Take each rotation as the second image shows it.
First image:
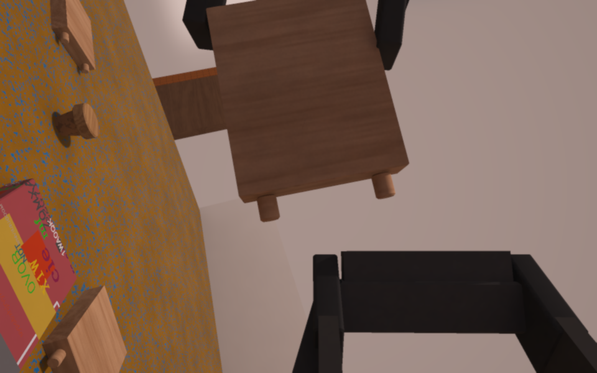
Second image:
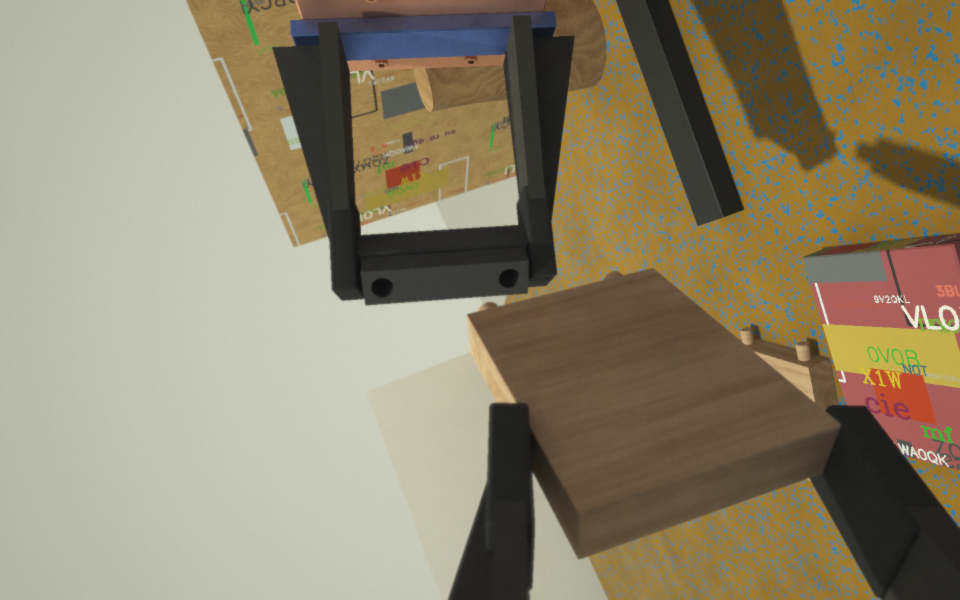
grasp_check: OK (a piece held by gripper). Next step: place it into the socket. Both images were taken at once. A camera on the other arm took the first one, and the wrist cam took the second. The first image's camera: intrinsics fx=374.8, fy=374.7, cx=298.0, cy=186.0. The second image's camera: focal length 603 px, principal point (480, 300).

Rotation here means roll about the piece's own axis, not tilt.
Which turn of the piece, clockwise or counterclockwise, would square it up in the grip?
Clockwise
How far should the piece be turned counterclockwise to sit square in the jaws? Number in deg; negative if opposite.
-4
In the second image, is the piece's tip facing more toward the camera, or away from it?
Away
